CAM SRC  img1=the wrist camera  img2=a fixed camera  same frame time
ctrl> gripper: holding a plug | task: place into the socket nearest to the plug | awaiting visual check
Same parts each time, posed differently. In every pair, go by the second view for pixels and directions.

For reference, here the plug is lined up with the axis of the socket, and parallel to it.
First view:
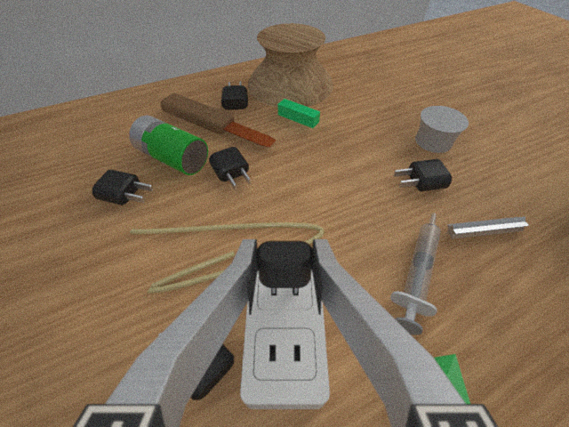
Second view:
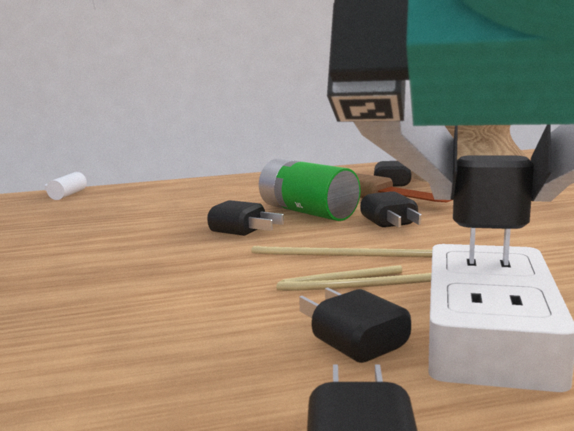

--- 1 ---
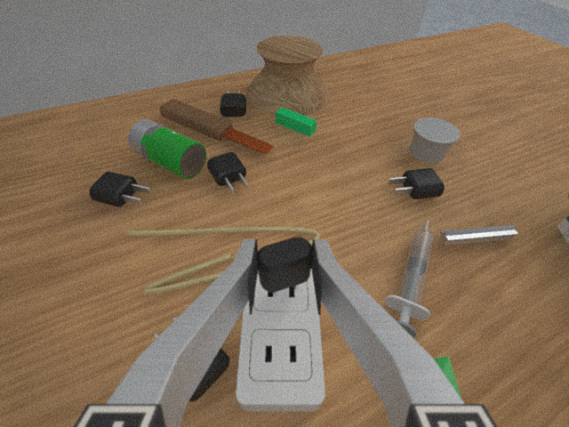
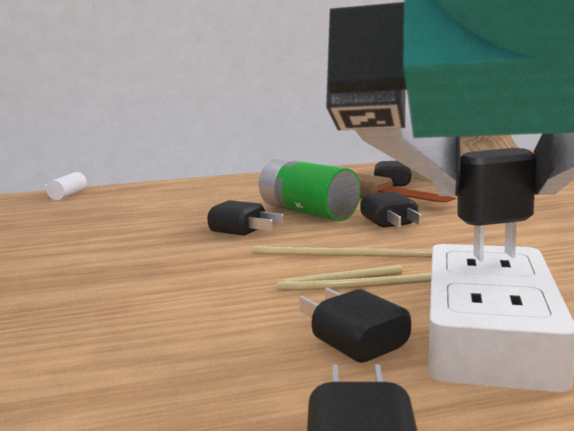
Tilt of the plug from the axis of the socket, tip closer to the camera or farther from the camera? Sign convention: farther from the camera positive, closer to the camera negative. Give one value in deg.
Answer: 2
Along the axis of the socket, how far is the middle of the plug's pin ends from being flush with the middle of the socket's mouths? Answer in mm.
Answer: 2.4 mm

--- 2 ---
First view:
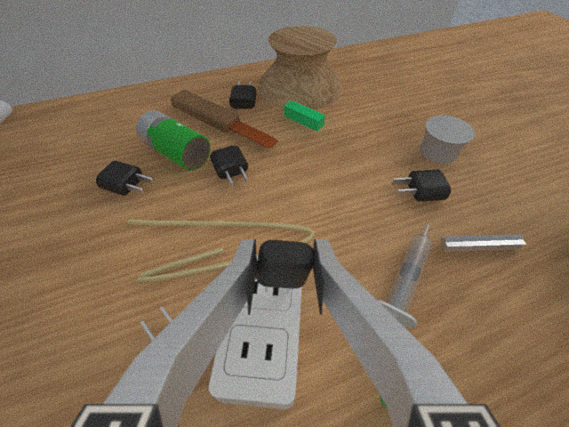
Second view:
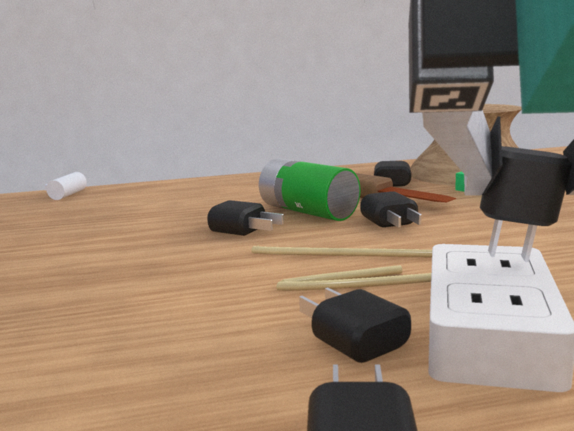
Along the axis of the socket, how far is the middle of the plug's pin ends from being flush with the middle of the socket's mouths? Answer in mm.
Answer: 2.9 mm

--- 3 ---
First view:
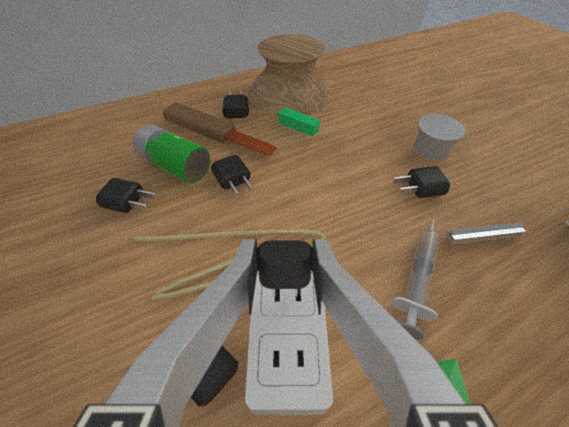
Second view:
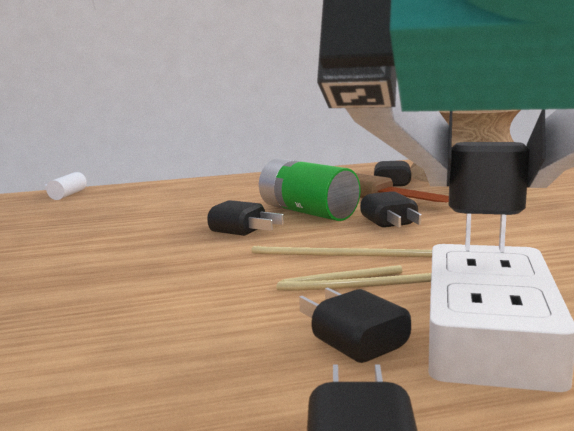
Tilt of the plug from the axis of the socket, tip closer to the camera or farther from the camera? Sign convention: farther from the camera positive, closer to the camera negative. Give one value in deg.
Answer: -2
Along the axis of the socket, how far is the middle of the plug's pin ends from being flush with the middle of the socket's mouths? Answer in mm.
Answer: 5.4 mm

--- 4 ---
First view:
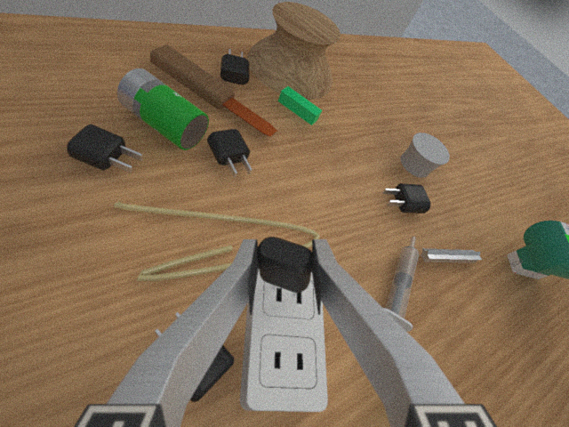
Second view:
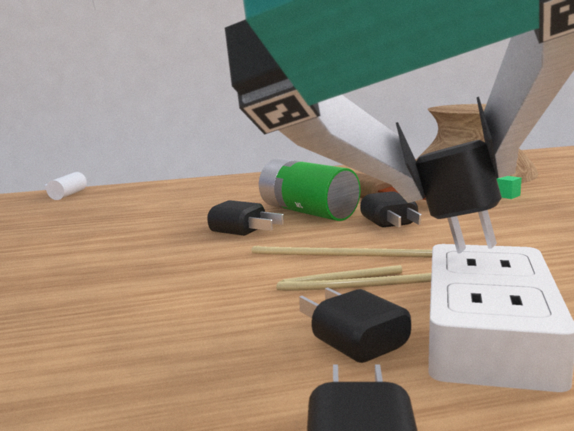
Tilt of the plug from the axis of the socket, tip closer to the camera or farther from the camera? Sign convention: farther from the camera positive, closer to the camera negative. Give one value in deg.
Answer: -4
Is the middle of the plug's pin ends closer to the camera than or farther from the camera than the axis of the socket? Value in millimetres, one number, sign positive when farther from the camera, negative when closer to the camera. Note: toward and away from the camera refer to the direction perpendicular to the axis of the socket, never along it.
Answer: 2.1
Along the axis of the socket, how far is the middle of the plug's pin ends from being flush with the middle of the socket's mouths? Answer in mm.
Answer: 4.7 mm

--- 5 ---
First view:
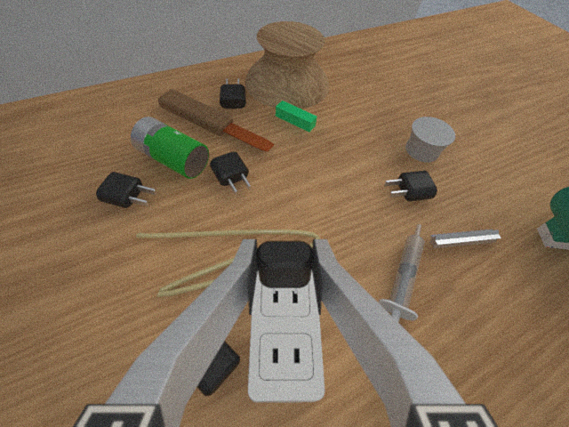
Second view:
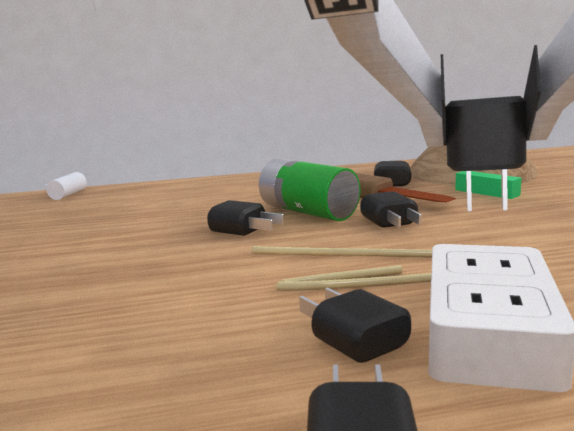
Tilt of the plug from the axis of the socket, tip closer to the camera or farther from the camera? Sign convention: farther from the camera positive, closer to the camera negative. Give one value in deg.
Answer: -4
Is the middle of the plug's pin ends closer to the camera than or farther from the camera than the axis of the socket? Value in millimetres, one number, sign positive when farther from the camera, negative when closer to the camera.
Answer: -2.9
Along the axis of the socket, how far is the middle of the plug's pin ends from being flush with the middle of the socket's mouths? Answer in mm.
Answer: 22.4 mm
